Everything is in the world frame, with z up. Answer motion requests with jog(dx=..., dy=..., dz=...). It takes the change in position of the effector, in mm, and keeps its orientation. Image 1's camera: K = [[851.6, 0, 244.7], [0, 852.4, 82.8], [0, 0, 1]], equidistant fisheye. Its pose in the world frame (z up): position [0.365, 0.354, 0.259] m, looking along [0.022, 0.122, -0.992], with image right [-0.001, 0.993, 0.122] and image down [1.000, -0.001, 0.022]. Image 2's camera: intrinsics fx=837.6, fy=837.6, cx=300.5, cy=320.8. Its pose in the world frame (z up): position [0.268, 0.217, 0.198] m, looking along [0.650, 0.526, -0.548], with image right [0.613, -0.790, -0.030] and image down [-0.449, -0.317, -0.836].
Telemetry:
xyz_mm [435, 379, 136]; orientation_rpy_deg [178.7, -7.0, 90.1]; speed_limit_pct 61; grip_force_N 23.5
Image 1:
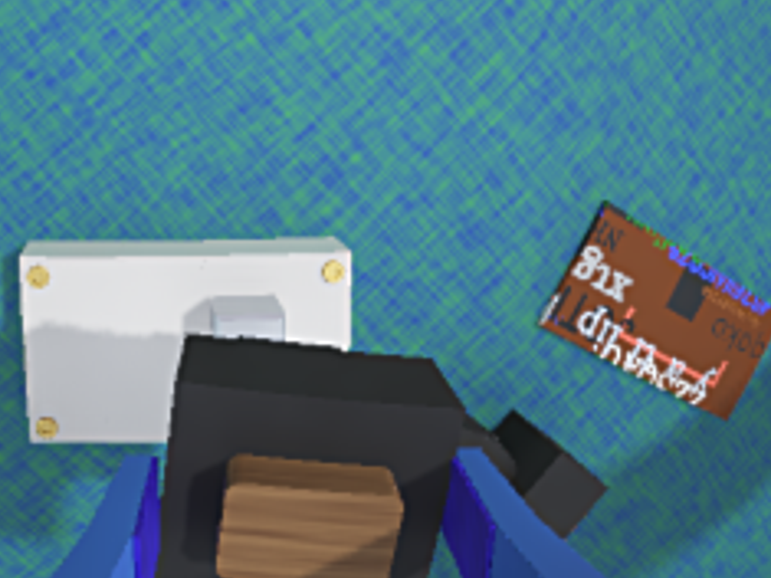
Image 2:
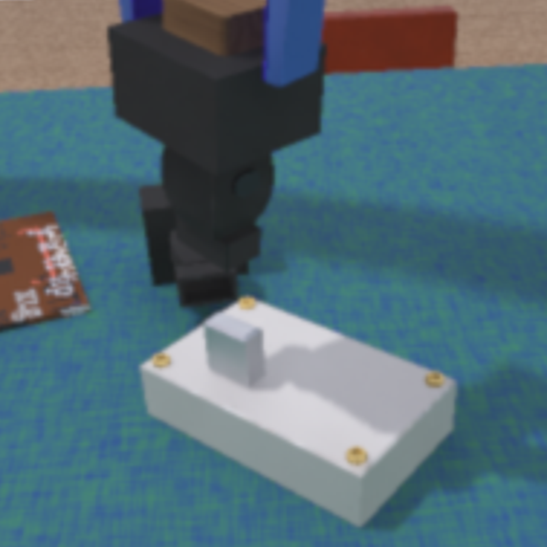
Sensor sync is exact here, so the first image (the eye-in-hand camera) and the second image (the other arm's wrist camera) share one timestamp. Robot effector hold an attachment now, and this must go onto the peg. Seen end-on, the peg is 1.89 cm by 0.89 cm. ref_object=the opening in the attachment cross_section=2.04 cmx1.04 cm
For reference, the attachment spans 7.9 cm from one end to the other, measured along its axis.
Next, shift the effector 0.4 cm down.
jog(dx=0, dy=0, dz=-4)

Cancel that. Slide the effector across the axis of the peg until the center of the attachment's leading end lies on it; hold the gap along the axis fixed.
jog(dx=-1, dy=-5, dz=0)
